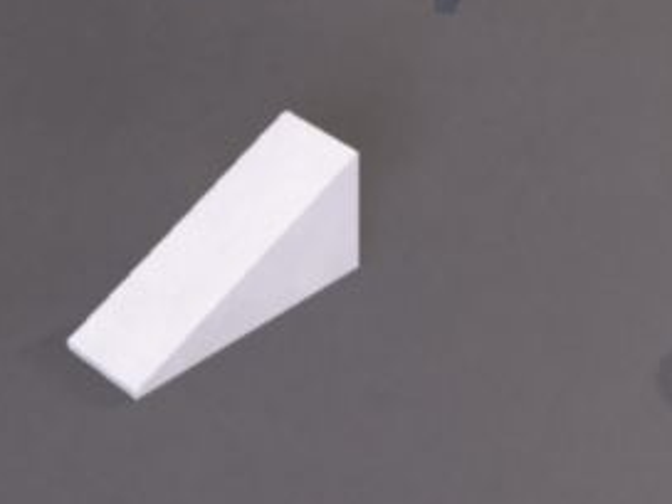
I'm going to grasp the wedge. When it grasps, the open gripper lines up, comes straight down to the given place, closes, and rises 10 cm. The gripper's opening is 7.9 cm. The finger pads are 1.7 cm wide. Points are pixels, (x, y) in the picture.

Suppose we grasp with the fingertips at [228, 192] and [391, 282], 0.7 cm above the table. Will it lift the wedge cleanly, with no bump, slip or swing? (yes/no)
yes
